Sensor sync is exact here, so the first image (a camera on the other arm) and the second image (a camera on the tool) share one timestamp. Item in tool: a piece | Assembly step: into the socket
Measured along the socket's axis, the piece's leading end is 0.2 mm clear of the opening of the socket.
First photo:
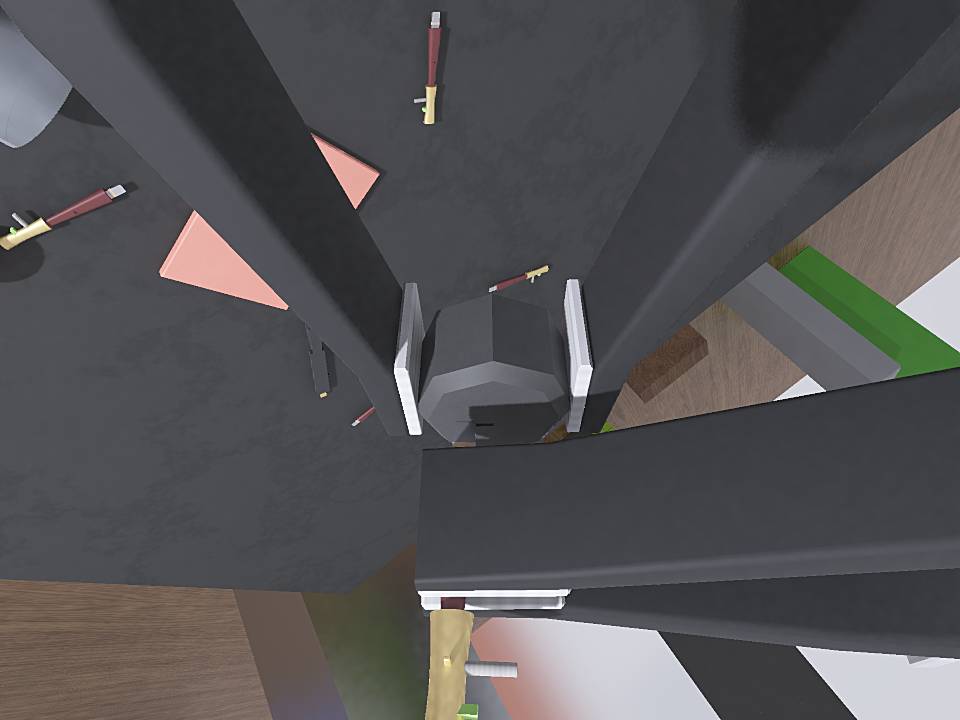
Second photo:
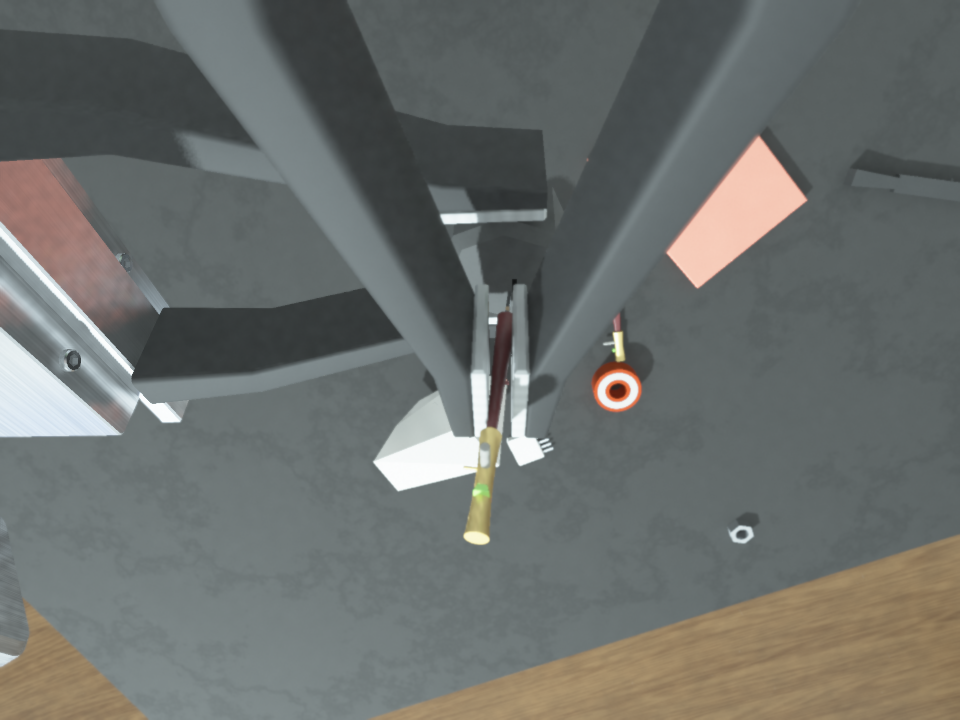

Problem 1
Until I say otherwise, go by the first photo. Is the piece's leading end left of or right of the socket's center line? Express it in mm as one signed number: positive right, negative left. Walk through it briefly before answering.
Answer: Tip at x=465, y=423, socket at x=482, y=424
Gap along the axis ≈ 0.2 mm
Pushed straight in, it lands at x=465, y=421
Its miss has a component of 16.6 px left
Scale that way ≈ 5.95 px/mm
Offset = 16.6 / 5.95 = 2.8 mm
Answer: -2.8
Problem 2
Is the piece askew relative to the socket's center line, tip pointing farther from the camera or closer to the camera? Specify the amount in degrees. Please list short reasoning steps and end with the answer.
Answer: Tip at x=465, y=423
30 mm back along its center line: x=452, y=606
If it were straight, that would be at x=461, y=614
The difference has a component of 6.2 px closer to the camera
At about 1.93 px/mm, that's 6.2 / 1.93 = 3.2 mm
Its back end leans asin(3.2 / 30) = 6° that way, so its tip points farther from the camera
Answer: farther, 6°
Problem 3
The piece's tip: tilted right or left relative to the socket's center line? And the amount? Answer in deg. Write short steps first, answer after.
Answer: Tip at x=465, y=423
30 mm back along its center line: x=452, y=606
If it were straight, that would be at x=461, y=614
The difference has a component of 8.8 px left
At about 7.49 px/mm, that's 8.8 / 7.49 = 1.2 mm
Its back end leans asin(1.2 / 30) = 2° that way, so its tip points right
Answer: right, 2°
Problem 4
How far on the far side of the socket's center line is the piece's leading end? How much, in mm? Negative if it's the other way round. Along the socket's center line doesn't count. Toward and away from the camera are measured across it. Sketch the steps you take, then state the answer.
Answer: The first photo: tip at x=465, y=423, socket at x=482, y=424
The second photo: tip at x=509, y=296, socket at x=514, y=286
Let g be the gap along the axis, d the offset away from the first photo's camera, and s the offset to the right in the first photo
s ≈ -2.8 mm
In the first photo it looks -0.3 mm out along the axis: 0.86 g + 0.51 d + 0.01 s = -0.3
In the second photo it looks -1.0 mm across the axis (right is positive): 1.0 d + 0.04 s = -1.0
Solving: g = 0.2 mm, d = -0.9 mm
Answer: -0.9
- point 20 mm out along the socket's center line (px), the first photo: x=482, y=541
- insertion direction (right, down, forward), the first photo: [0.00, -0.80, 0.60]
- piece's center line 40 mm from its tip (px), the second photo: x=483, y=485
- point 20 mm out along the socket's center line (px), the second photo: x=515, y=368
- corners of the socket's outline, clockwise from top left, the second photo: x=512, y=279, x=516, y=279, x=516, y=293, x=512, y=293
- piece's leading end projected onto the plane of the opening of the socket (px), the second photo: x=509, y=295
